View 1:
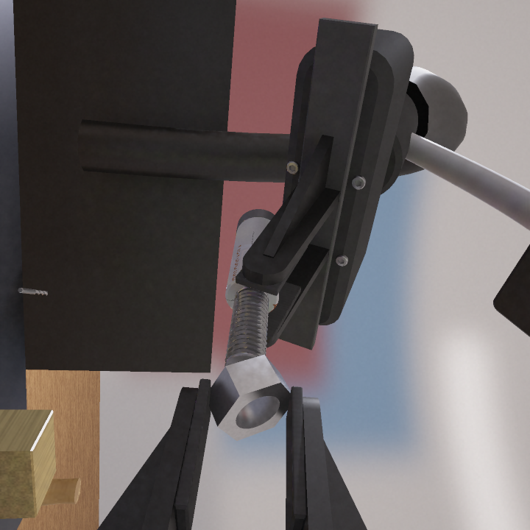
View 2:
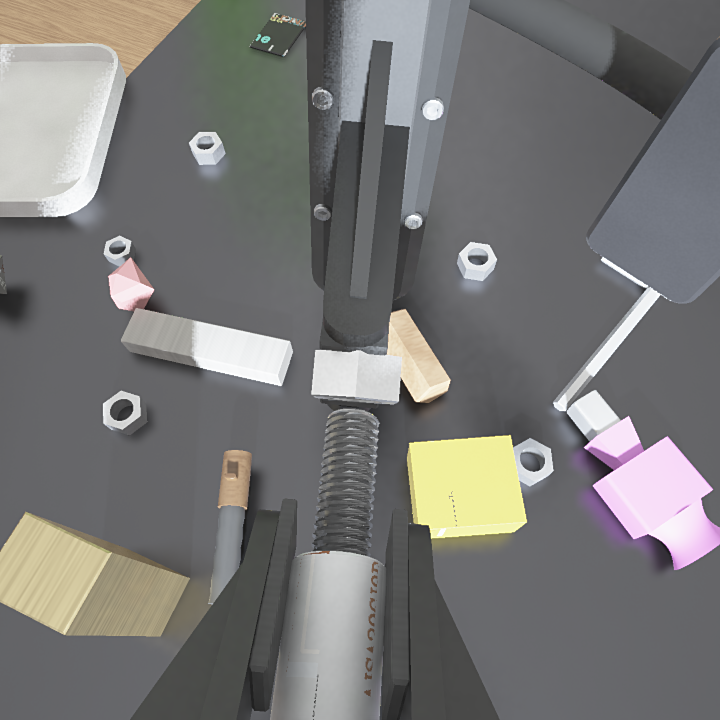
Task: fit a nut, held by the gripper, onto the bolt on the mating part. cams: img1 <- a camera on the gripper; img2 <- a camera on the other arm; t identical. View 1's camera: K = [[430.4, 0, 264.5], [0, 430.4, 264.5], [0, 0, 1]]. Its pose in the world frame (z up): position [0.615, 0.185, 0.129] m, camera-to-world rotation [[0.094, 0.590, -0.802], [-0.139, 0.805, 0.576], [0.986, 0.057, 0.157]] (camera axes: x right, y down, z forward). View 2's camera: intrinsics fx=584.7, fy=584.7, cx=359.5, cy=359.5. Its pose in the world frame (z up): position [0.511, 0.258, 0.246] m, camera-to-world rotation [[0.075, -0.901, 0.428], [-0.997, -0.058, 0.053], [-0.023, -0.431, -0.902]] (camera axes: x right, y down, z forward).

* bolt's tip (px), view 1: [244, 368]
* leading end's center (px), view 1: [243, 382]
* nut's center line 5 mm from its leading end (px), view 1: [251, 399]
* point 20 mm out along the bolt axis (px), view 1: [236, 446]
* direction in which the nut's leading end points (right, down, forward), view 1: [-0.42, -0.56, 0.72]
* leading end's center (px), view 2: [354, 400]
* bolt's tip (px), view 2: [353, 420]
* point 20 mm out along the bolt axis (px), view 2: [361, 333]
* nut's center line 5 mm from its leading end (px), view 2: [356, 374]
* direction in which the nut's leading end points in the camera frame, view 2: [-0.08, 0.99, -0.11]
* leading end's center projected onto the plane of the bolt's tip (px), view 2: [352, 420]
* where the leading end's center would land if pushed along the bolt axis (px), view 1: [244, 368]
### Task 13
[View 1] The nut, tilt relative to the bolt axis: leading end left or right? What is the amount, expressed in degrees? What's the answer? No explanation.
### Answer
27° left
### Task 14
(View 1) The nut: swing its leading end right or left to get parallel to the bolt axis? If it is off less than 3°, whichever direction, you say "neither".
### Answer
right
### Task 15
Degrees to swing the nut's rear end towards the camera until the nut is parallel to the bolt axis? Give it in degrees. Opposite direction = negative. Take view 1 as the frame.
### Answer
0
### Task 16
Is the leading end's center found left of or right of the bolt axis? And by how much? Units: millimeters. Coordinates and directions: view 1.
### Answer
0 mm
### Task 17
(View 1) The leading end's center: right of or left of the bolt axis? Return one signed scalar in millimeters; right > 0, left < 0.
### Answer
0
